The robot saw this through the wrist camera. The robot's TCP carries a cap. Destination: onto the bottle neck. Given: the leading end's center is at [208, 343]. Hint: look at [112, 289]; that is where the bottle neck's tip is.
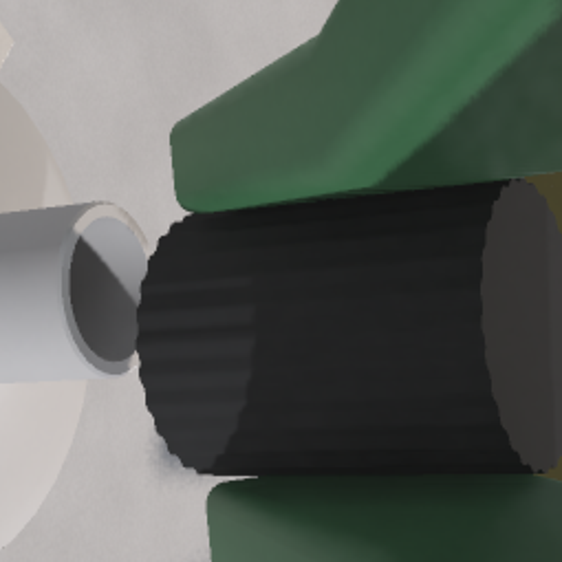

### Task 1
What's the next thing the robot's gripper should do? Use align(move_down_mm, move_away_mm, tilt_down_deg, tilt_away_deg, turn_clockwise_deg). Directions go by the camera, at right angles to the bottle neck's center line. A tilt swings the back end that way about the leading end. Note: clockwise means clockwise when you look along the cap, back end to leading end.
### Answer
align(-4.8, 0.3, 0, 0, 0)
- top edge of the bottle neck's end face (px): [106, 200]
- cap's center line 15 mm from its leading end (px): [387, 332]
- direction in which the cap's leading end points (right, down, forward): [-0.85, 0.10, 0.51]
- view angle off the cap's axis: 59°
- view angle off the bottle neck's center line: 56°
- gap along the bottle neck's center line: 8.8 mm
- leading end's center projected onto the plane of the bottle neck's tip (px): [114, 348]
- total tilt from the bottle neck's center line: 0°
